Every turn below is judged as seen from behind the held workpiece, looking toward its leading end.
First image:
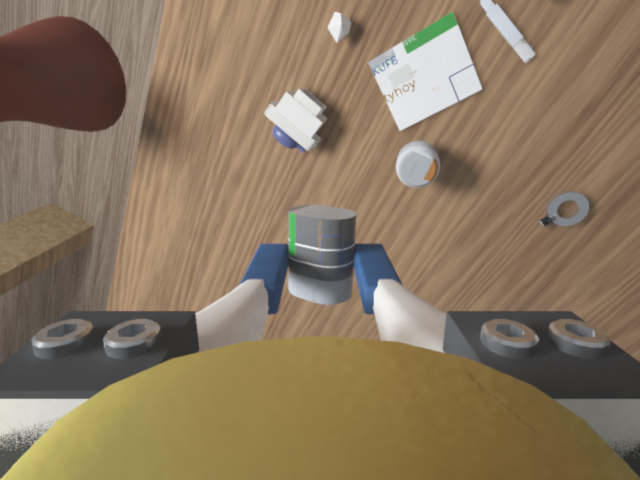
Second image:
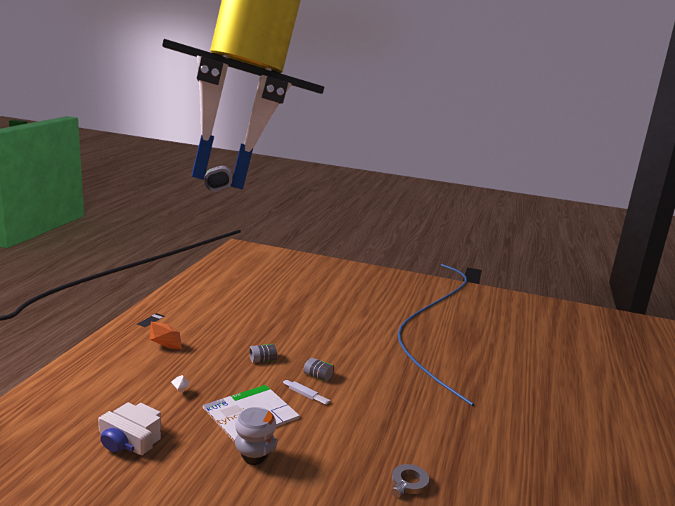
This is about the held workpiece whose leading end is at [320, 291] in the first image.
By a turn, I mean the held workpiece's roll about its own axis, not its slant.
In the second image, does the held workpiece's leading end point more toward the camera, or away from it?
toward

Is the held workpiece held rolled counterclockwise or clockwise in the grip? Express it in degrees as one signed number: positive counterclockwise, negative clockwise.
-31
